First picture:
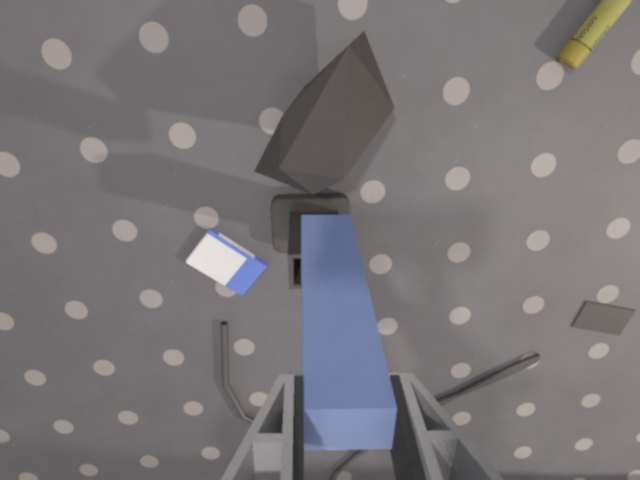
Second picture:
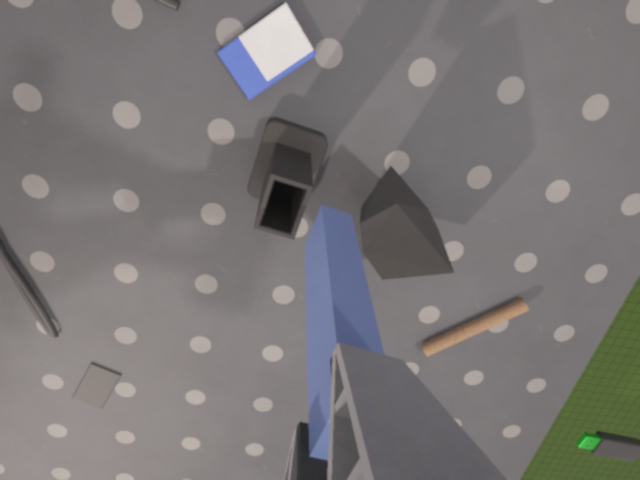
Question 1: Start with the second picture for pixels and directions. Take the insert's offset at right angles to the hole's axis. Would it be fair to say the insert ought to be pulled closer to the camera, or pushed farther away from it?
pulled
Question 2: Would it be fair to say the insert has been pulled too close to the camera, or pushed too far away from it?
pushed
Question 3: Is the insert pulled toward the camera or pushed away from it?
pushed
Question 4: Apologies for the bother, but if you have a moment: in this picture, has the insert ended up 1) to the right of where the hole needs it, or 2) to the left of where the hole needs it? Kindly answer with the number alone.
1
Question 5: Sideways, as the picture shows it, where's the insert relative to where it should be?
Too far right
